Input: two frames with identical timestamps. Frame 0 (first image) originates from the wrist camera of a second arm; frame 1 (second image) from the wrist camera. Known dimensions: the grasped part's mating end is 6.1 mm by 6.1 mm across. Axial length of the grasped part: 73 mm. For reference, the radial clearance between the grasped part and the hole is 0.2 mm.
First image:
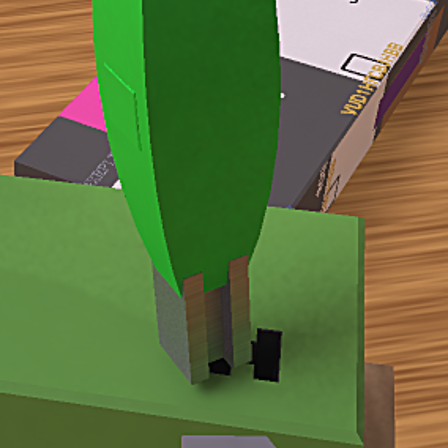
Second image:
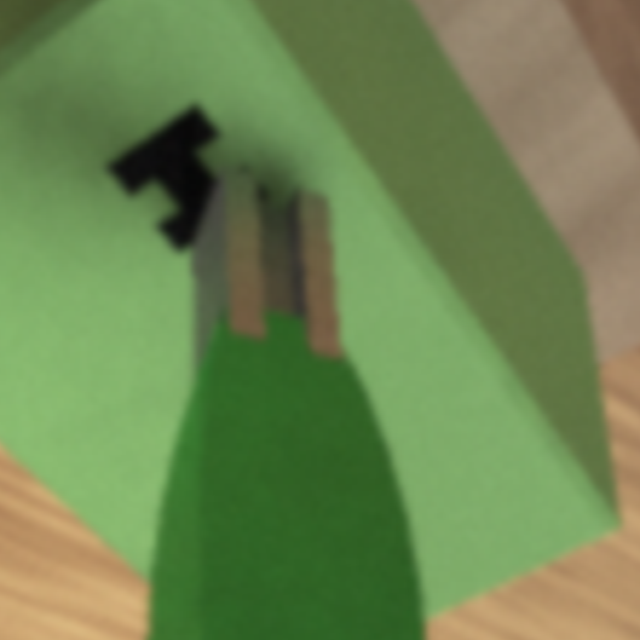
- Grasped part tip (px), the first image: [205, 354]
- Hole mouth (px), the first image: [244, 351]
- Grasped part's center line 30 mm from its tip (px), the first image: [186, 71]
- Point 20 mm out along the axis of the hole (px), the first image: [271, 183]
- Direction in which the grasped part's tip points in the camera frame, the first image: [0.15, 0.77, 0.63]
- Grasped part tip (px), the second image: [258, 221]
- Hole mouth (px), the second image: [187, 181]
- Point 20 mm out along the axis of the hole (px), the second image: [166, 413]
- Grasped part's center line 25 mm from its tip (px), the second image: [277, 574]
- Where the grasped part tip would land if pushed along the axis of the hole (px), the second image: [259, 207]
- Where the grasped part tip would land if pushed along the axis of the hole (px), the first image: [203, 364]
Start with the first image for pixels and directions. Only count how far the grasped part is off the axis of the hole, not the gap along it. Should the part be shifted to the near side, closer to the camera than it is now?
No
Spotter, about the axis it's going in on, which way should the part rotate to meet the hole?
Clockwise
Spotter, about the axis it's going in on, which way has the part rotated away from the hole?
Counterclockwise
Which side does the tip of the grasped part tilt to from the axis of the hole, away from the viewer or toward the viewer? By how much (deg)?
Toward, 1 deg
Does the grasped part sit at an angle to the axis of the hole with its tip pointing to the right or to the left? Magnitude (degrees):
Right, 8 deg
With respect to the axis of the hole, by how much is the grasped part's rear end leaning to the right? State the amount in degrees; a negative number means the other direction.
-8
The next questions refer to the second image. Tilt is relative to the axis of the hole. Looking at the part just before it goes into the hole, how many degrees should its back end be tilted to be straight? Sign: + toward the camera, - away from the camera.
+7°
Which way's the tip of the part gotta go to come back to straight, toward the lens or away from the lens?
Away
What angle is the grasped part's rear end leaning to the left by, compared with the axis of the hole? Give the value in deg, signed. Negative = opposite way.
-4
